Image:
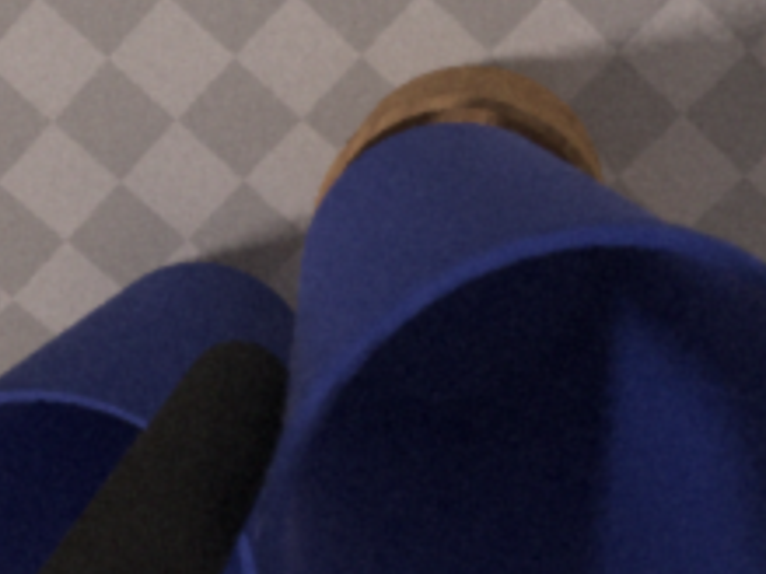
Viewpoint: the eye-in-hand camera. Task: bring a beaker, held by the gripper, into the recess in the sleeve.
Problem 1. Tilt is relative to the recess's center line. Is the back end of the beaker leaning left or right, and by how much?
Right, 15°
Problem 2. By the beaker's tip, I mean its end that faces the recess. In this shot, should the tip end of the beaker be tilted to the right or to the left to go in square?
It should be tilted to the right.
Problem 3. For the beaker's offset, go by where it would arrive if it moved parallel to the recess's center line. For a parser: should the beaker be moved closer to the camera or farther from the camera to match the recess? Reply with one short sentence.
It should be moved farther from the camera.
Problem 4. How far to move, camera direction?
3.0 mm away from the camera.
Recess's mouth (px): (461, 243)
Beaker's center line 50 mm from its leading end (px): (533, 423)
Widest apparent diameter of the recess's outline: 277 px
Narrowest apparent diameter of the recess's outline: 262 px
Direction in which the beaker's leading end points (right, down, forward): [-0.24, -0.22, 0.94]
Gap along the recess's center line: 18.8 mm
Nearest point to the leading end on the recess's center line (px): (451, 283)
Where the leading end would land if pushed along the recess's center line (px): (461, 227)
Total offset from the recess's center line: 3.1 mm
